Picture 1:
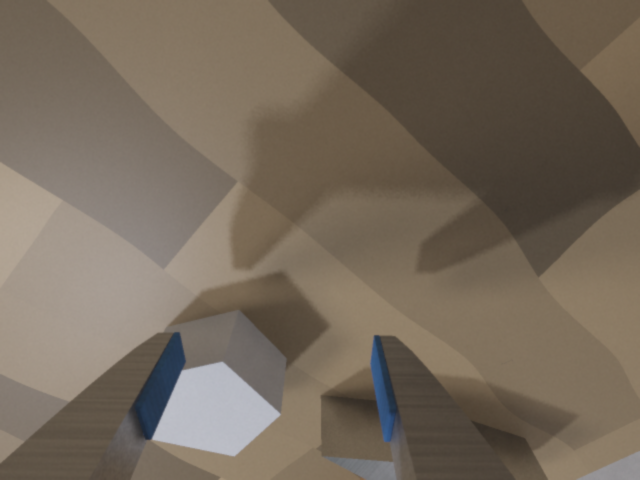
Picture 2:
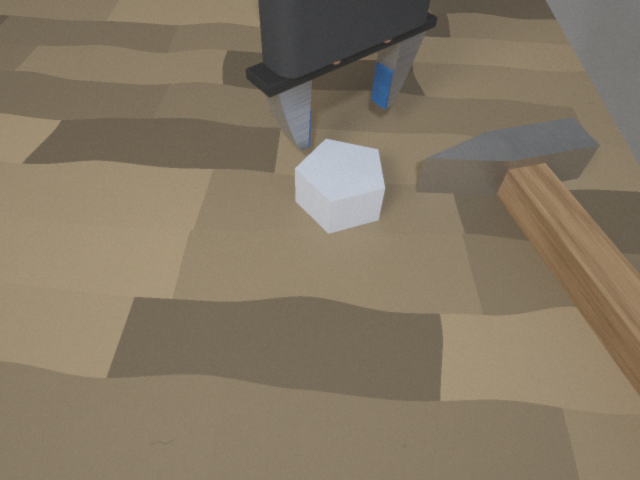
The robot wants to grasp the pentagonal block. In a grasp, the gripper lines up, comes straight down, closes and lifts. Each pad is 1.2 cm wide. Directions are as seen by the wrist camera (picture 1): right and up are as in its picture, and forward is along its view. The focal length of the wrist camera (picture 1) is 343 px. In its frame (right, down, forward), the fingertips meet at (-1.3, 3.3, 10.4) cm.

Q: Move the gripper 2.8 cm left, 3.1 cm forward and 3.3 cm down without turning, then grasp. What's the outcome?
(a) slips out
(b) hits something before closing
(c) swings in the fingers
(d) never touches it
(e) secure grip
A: e
